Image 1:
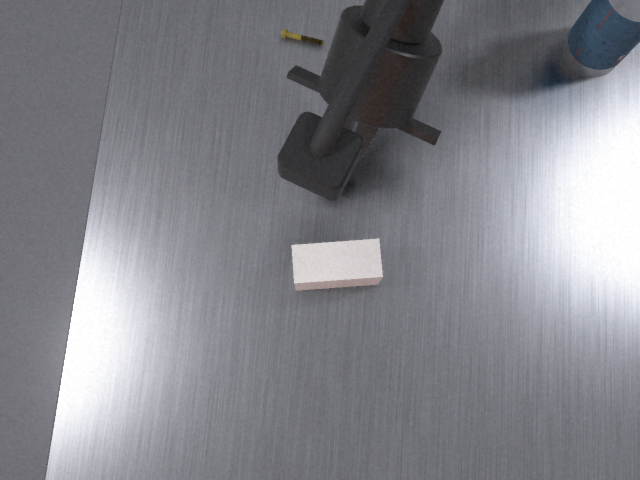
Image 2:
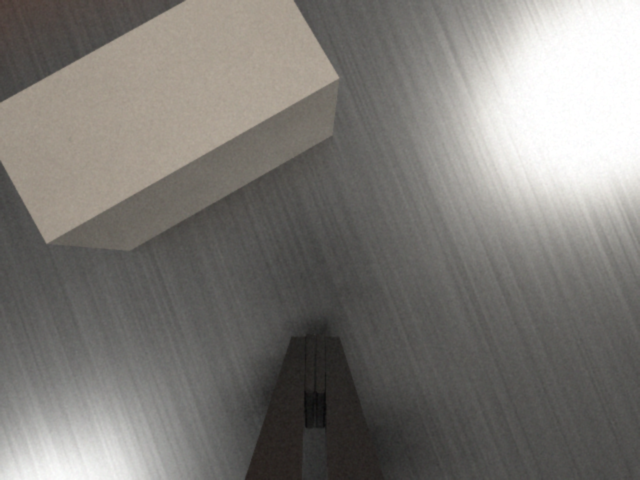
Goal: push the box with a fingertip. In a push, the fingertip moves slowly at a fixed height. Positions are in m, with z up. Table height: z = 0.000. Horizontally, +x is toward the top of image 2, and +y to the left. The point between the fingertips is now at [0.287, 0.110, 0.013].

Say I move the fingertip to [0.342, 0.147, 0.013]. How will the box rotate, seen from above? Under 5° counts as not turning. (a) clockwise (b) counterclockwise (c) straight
a

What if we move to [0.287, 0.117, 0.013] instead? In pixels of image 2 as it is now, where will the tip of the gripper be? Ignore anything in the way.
[290, 352]

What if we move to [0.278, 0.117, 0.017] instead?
[288, 391]
